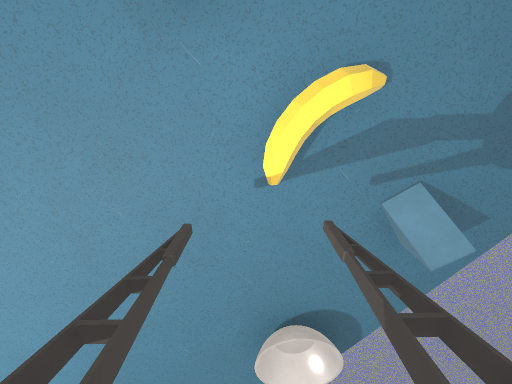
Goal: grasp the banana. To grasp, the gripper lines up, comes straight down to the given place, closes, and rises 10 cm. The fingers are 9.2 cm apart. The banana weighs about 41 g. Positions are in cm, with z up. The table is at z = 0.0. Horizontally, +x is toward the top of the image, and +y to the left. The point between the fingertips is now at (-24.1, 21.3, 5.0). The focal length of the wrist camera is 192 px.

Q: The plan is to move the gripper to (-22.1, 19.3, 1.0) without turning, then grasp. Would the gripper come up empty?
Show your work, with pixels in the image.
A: Open fingertips: (227, 182) and (333, 180)
Their height above the table: 1.0 cm
Way in: clear.
The fingers overlap it by 0.3 cm from their tips.
They meet a corner or a slope.
That's too steep for friction to hold.
Answer: Yes.

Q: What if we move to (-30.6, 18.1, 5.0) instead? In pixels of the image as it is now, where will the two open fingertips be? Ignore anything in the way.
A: (240, 295) and (351, 292)

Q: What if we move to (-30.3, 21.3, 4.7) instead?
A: (202, 289) and (312, 286)

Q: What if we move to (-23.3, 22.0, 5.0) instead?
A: (180, 218) and (314, 215)

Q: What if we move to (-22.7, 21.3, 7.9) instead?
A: (172, 235) and (344, 231)
